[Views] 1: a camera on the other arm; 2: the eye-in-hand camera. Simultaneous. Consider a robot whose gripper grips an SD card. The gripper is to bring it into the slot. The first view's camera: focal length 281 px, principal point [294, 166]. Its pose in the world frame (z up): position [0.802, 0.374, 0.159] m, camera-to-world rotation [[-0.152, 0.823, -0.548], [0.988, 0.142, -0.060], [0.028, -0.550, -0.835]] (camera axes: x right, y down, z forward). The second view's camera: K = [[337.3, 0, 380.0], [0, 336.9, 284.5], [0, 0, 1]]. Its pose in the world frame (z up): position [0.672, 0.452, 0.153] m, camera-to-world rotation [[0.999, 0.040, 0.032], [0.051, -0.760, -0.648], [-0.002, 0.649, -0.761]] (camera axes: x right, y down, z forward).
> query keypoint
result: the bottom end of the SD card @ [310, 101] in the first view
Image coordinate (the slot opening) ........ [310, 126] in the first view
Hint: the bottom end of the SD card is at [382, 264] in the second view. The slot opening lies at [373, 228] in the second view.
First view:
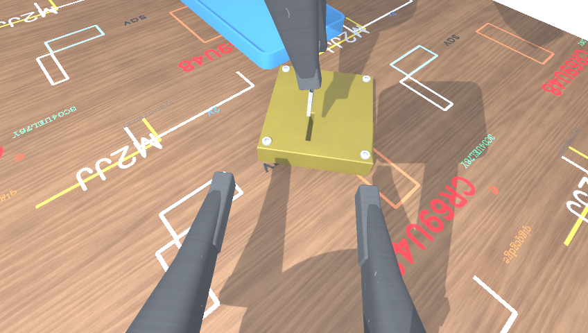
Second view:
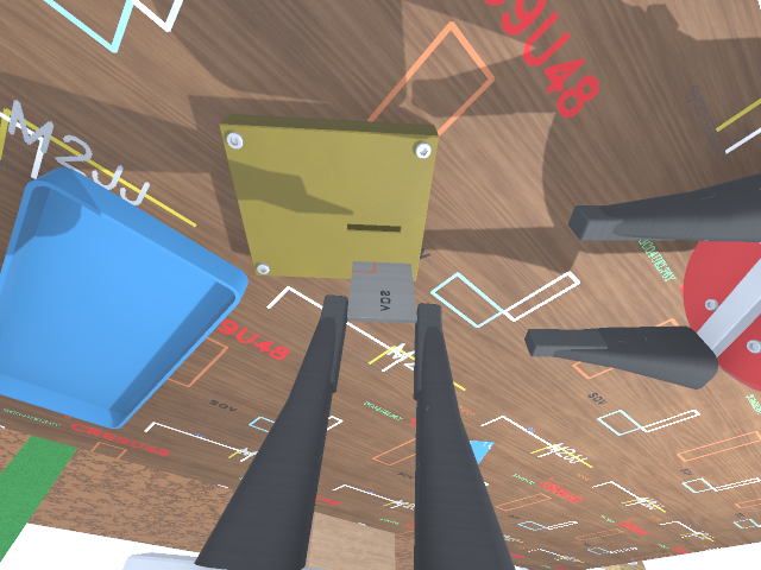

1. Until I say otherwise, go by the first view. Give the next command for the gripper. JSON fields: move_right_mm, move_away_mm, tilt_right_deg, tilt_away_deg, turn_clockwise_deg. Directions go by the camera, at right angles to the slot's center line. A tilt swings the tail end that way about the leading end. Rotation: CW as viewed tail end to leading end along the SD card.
{"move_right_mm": 1.4, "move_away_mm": 4.0, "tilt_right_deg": 0, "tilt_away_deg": 0, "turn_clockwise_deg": 0}
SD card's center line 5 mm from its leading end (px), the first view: [311, 95]
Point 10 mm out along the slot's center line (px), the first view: [311, 115]
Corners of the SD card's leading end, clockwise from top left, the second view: [352, 260], [411, 263], [410, 267], [352, 264]
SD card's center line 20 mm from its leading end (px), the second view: [382, 296]
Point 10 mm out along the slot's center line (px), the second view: [372, 240]
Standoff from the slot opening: 25.8 mm
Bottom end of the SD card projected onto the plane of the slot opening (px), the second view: [381, 231]
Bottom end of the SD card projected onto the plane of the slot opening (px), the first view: [307, 130]

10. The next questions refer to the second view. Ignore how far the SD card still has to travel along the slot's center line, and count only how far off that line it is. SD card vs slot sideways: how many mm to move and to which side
4.1 mm, left
